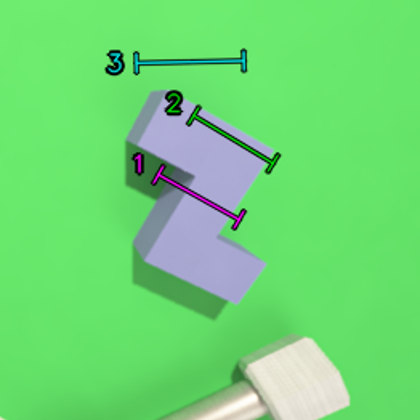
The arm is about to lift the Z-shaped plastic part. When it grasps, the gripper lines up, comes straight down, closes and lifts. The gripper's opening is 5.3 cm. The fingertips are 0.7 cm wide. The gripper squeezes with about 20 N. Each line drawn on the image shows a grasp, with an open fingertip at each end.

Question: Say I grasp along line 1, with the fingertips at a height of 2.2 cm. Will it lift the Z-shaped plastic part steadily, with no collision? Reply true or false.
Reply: true
